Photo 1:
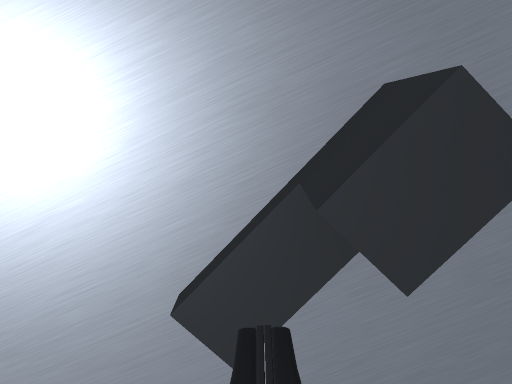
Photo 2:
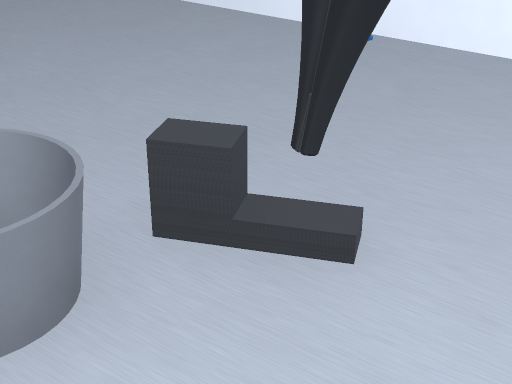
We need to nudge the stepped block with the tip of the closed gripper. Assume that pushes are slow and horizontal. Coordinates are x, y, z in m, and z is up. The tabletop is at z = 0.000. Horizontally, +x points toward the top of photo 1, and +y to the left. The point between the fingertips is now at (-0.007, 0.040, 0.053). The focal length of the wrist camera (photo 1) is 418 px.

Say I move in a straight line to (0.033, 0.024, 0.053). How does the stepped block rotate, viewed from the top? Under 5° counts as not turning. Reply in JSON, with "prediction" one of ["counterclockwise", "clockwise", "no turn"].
{"prediction": "clockwise"}

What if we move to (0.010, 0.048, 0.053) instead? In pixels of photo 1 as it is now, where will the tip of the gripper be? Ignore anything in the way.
(233, 278)

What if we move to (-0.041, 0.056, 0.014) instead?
(219, 365)

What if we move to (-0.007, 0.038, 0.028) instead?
(270, 296)
